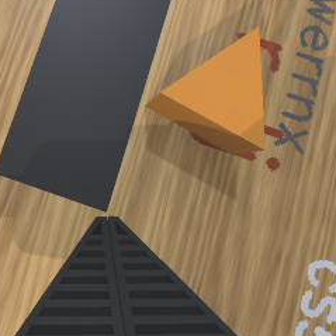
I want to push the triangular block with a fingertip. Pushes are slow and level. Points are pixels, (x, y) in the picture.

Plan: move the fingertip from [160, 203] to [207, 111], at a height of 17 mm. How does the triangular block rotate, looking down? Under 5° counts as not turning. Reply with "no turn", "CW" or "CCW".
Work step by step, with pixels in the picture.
In the picture, it goes mostly up.
The center of mass is at [213, 96].
The push's line passes through the center of mass.
Pushing up, through the center of mass, slides it with almost no turn.
Answer: no turn
